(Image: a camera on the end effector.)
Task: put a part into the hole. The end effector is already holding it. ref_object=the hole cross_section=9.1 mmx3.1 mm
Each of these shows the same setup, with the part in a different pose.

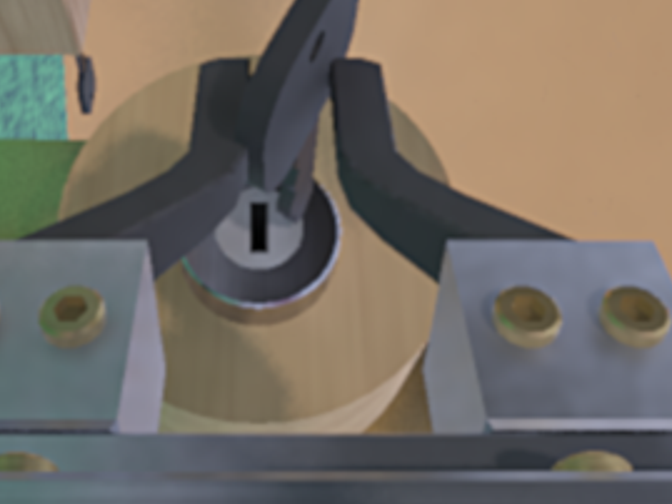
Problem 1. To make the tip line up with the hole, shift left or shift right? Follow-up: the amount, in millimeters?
left, 5.6 mm
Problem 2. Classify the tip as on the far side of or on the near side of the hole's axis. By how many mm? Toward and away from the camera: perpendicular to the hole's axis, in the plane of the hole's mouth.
far side, 1.8 mm
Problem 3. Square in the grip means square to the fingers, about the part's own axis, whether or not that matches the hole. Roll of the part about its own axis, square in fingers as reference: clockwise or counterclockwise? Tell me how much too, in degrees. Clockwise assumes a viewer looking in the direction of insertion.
clockwise, 26.8 deg
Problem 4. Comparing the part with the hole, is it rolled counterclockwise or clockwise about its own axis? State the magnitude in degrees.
clockwise, 26.8 deg

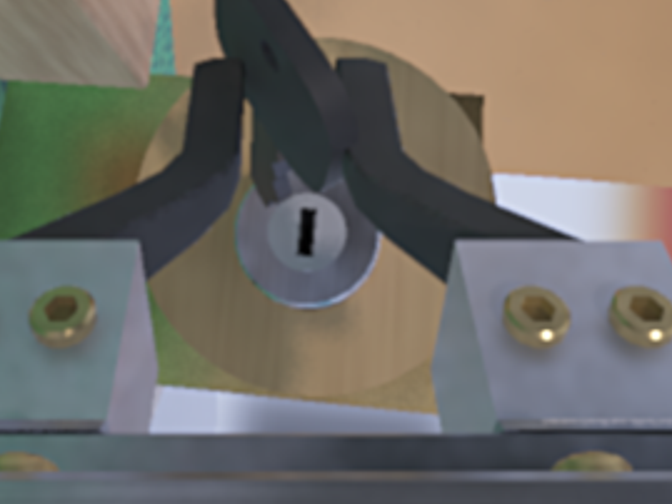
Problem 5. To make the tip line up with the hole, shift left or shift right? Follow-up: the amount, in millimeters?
right, 5.5 mm
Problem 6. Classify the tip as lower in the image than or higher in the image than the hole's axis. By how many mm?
higher, 3.1 mm
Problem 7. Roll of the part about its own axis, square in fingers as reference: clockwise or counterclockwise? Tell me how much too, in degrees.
counterclockwise, 31.5 deg
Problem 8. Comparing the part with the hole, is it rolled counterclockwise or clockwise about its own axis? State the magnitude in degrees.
counterclockwise, 37.1 deg

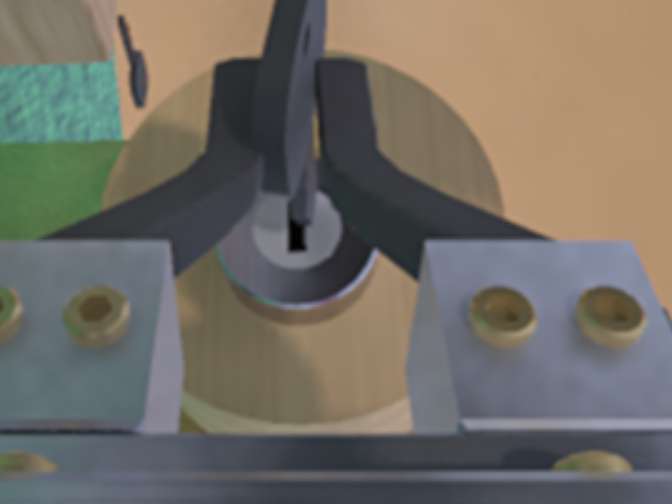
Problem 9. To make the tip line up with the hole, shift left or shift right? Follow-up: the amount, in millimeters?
left, 1.6 mm
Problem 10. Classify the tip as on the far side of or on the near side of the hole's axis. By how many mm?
far side, 1.4 mm
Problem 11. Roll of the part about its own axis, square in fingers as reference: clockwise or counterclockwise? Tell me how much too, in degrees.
clockwise, 11.4 deg
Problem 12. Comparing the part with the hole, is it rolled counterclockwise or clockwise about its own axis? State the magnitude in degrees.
clockwise, 11.4 deg

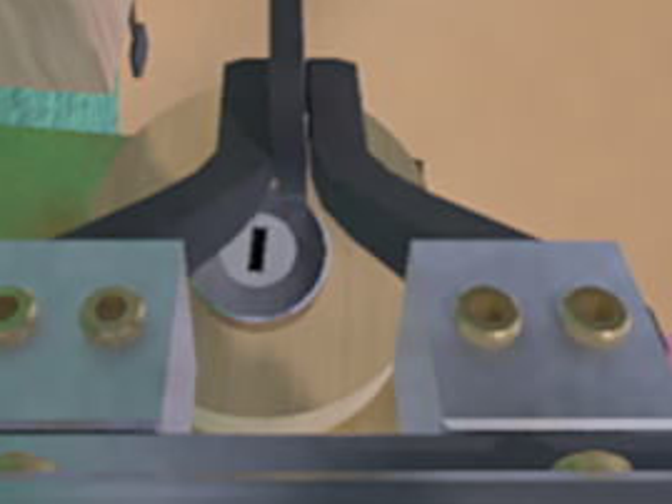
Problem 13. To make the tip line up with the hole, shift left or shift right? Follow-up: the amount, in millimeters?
left, 7.4 mm
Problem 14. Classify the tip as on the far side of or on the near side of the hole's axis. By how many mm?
near side, 0.7 mm
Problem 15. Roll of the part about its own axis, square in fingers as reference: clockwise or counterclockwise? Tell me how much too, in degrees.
0.0 deg
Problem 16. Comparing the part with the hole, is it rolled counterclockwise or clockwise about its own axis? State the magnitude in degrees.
counterclockwise, 5.4 deg

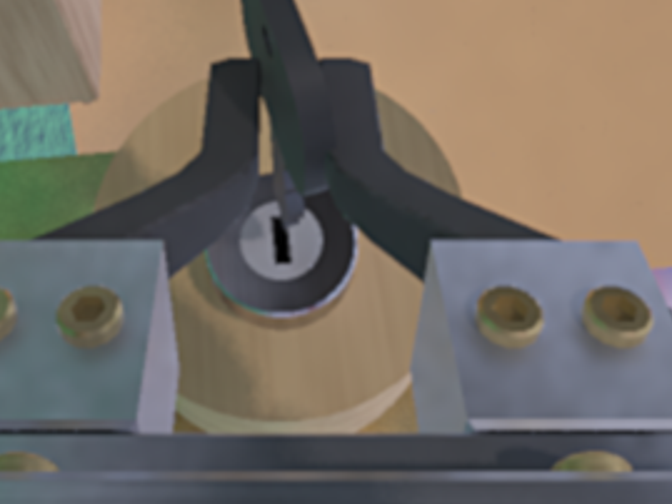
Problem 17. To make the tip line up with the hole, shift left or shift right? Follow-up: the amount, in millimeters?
left, 1.5 mm
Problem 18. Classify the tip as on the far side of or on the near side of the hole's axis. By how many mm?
near side, 0.7 mm
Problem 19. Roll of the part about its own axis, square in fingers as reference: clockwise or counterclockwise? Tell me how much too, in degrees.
counterclockwise, 17.4 deg
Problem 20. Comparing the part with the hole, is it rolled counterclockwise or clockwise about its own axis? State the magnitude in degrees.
counterclockwise, 12.2 deg

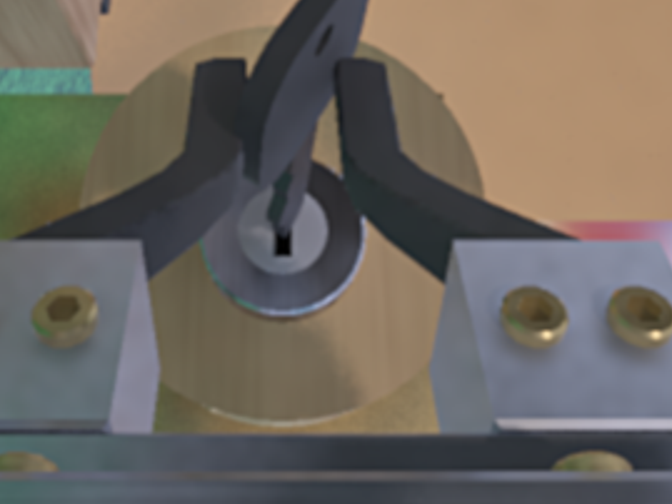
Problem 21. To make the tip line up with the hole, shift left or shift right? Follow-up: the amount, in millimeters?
0.0 mm
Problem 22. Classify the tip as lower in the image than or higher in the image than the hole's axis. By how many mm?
higher, 0.2 mm
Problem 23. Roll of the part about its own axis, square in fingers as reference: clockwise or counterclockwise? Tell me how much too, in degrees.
clockwise, 30.6 deg
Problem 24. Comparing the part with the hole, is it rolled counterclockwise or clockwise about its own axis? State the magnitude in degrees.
clockwise, 30.9 deg

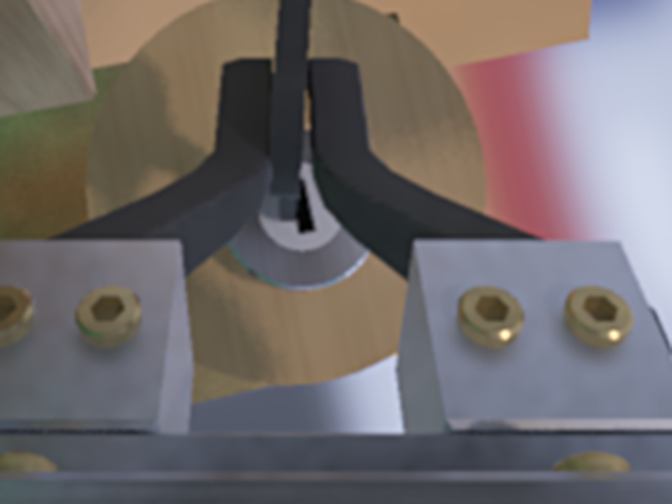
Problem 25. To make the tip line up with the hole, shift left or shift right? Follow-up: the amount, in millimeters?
right, 2.4 mm
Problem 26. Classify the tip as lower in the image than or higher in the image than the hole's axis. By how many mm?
lower, 1.5 mm
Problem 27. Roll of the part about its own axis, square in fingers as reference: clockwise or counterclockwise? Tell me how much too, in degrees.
clockwise, 4.0 deg
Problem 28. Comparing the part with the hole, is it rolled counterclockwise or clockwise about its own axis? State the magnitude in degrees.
clockwise, 16.7 deg

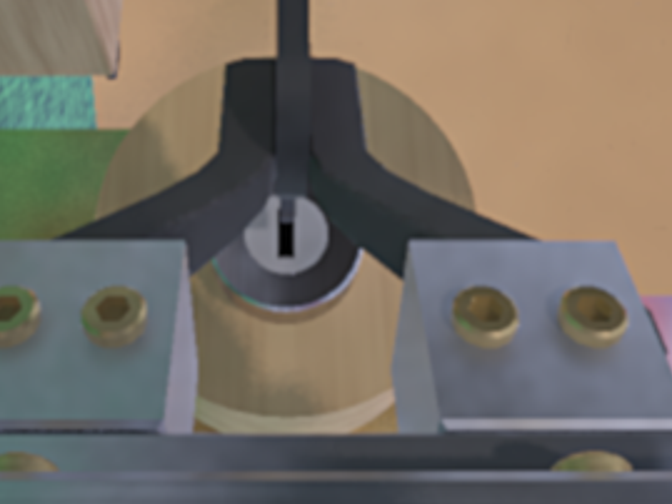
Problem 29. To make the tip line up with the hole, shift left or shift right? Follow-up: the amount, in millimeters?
0.0 mm
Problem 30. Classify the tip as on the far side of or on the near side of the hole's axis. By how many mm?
0.0 mm
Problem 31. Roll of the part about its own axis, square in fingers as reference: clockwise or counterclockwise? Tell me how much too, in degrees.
0.0 deg
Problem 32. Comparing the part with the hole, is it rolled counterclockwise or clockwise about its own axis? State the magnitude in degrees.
0.0 deg
